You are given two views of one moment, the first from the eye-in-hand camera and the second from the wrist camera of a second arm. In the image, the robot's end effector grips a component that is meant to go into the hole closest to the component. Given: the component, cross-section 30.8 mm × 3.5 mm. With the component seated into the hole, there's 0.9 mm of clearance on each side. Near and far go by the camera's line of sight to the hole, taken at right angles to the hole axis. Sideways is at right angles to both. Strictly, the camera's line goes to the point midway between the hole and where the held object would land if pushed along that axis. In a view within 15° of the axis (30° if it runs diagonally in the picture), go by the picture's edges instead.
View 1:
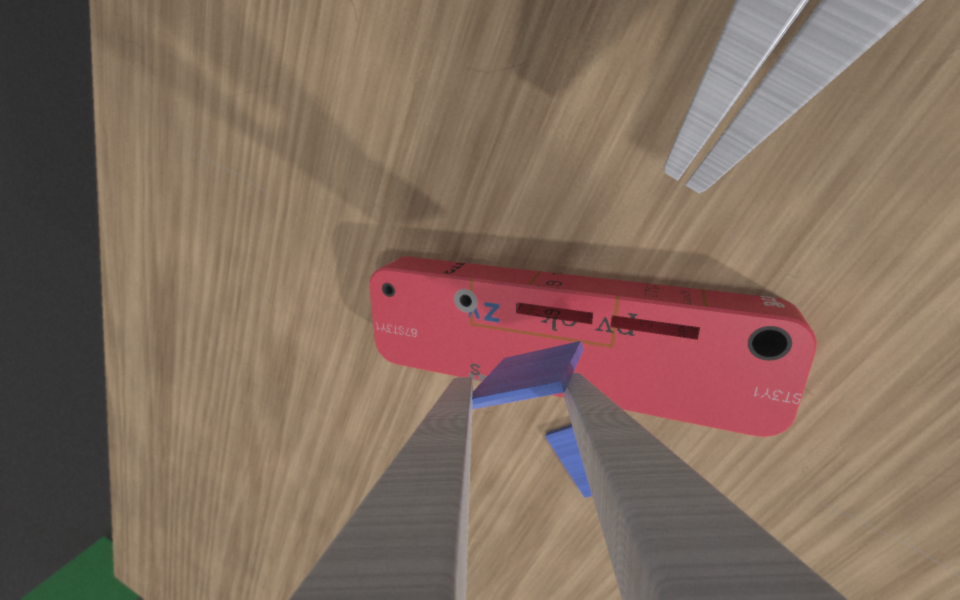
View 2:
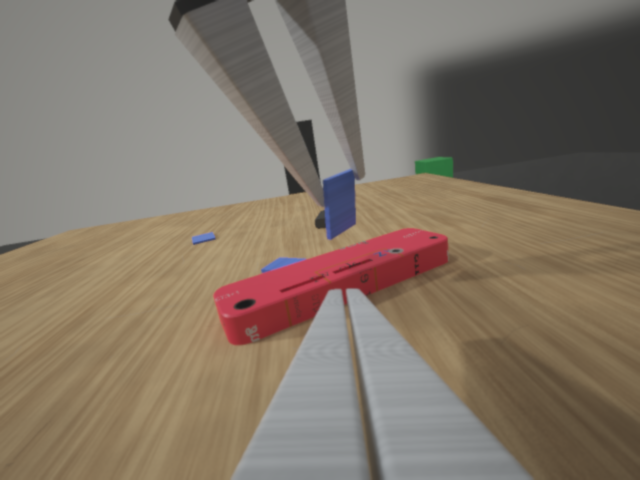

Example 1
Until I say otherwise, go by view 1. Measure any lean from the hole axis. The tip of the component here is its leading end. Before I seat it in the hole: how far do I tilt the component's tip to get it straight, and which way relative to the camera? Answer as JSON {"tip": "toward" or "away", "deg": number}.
{"tip": "toward", "deg": 9}

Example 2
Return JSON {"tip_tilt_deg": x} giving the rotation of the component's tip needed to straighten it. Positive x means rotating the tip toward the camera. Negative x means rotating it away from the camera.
{"tip_tilt_deg": 9}

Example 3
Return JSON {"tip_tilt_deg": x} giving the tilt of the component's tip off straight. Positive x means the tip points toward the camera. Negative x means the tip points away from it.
{"tip_tilt_deg": -9}

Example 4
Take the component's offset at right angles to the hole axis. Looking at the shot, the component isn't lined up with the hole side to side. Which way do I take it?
Left

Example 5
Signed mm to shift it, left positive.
3.9 mm

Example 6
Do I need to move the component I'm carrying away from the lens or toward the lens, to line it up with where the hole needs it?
I need to move it toward the lens.

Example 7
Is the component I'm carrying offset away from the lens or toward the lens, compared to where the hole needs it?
It's offset away from the lens.

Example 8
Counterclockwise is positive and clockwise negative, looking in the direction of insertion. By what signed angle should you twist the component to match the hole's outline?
-22°

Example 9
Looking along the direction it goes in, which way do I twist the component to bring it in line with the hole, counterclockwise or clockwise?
Twist it 22° clockwise.

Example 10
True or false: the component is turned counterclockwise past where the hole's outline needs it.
True

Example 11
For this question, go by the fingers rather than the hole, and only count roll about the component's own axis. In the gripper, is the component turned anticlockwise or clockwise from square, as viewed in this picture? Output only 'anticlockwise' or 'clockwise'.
anticlockwise

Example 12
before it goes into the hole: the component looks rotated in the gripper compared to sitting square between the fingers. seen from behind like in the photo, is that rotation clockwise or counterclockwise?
counterclockwise

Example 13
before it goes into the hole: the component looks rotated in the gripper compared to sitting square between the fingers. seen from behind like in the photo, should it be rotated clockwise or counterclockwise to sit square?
clockwise
